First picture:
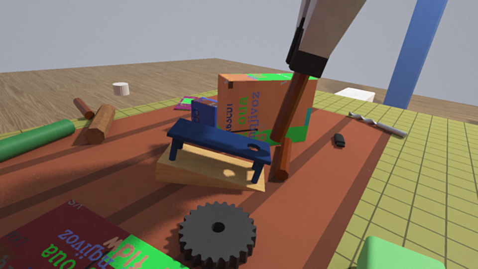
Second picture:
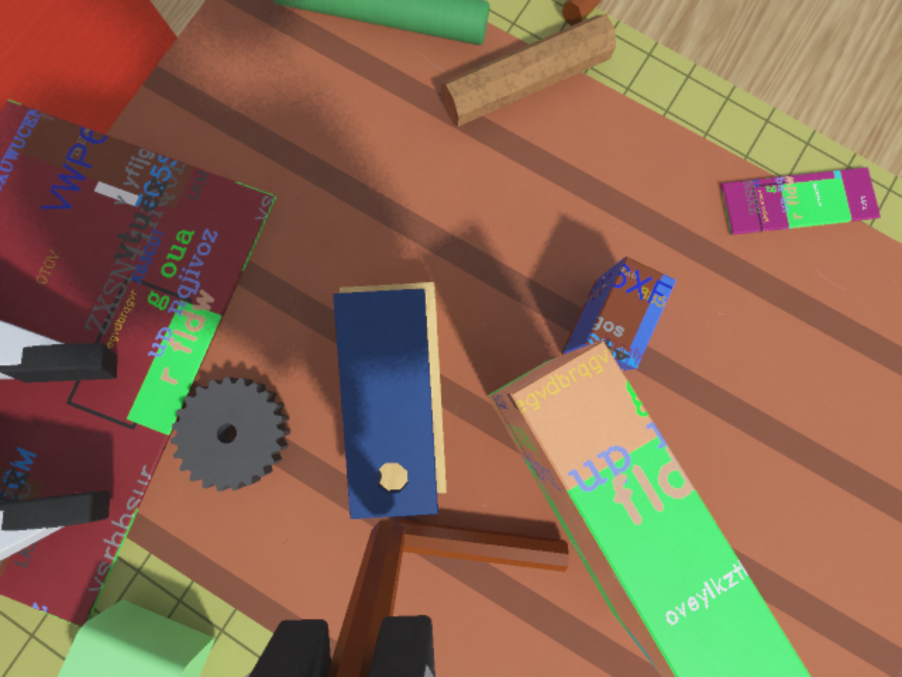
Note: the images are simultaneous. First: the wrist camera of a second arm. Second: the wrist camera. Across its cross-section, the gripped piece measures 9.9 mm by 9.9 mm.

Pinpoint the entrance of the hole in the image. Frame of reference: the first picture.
(253, 147)

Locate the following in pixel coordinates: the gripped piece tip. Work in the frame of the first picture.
(276, 139)

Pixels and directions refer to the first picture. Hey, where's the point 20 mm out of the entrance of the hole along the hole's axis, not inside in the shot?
(262, 123)

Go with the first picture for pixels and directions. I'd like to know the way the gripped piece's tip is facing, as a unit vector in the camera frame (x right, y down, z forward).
[-0.27, 0.87, 0.41]

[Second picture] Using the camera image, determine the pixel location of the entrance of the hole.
(391, 478)

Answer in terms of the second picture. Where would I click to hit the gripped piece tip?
(388, 535)

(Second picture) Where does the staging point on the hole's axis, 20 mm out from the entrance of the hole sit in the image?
(384, 505)

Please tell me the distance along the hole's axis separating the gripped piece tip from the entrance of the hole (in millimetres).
11.5 mm

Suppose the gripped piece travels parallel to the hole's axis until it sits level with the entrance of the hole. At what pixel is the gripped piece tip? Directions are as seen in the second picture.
(391, 517)

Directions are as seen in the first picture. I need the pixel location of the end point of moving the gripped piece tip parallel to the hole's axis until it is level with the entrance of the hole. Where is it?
(270, 152)
